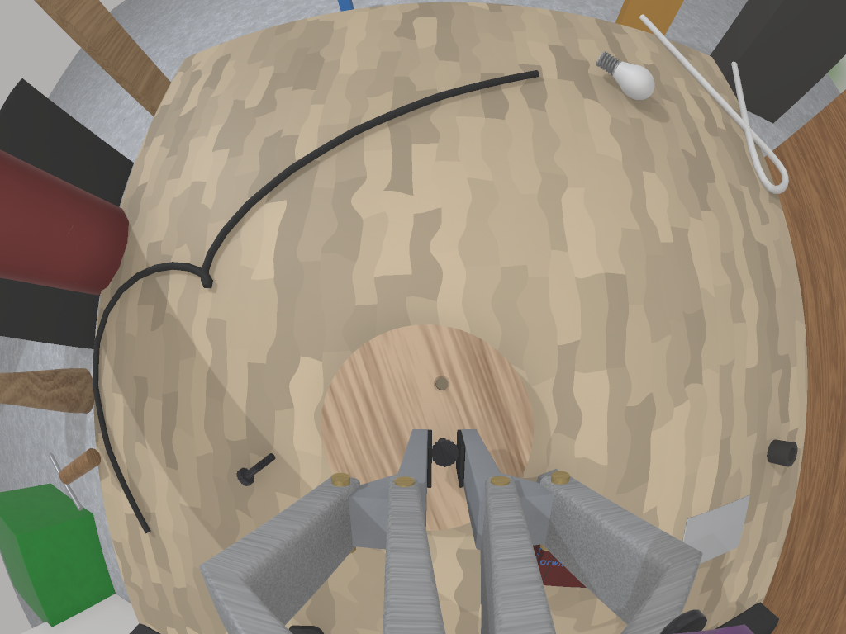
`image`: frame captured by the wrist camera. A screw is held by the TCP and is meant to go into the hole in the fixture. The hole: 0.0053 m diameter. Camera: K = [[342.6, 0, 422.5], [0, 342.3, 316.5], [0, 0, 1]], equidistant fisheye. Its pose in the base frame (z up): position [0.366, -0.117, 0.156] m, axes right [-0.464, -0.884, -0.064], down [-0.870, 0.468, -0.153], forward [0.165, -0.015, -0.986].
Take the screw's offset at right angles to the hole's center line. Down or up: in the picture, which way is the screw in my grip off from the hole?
down
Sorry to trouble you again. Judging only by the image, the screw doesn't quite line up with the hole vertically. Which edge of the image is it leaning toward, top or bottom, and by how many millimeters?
Bottom, 24 mm
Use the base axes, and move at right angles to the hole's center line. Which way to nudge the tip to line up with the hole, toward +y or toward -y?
-y
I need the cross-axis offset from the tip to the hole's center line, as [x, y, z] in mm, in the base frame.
[21.7, -11.1, 0.0]
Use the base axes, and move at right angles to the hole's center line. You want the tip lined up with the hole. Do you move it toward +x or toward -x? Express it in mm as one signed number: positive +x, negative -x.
+22
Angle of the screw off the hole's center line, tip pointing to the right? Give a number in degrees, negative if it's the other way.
-2.5
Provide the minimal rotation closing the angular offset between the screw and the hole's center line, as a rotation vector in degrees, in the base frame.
[-3, -1, 0]
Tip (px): (442, 442)
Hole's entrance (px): (441, 383)
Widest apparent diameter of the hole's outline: 13 px
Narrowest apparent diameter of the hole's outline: 13 px
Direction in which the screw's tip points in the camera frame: [0.02, 0.19, 0.98]
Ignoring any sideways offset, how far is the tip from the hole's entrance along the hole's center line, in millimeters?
Hard to tell from nearly end-on: about 0 to 2 mm. A side view would help.
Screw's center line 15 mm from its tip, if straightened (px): (442, 450)
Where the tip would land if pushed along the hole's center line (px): (442, 442)
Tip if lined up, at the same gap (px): (441, 384)
